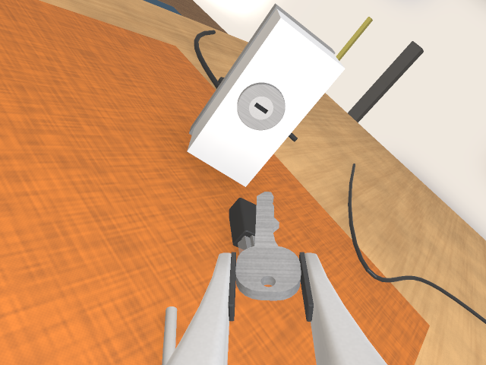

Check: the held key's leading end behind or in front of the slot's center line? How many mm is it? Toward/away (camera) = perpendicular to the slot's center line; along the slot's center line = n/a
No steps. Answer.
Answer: 0.1 mm in front

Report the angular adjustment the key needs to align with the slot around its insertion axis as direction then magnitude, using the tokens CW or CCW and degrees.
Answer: CW 36

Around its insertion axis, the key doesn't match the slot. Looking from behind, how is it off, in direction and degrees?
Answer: Counter-clockwise by 36°

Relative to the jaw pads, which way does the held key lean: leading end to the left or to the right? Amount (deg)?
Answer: 2 degrees right

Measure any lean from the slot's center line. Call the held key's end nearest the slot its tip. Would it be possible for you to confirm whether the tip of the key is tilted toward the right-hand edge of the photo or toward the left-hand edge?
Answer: It is tilted toward the right-hand edge.

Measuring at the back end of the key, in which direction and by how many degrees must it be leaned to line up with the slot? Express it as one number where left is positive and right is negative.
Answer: -2°

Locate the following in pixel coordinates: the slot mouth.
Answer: (261, 108)

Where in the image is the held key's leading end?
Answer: (267, 194)

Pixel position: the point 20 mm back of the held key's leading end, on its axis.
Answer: (267, 227)

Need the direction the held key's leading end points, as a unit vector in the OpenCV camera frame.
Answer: [0.05, -0.52, 0.85]

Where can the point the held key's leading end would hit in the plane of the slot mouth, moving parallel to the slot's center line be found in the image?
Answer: (261, 108)

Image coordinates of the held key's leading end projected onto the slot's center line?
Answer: (267, 194)
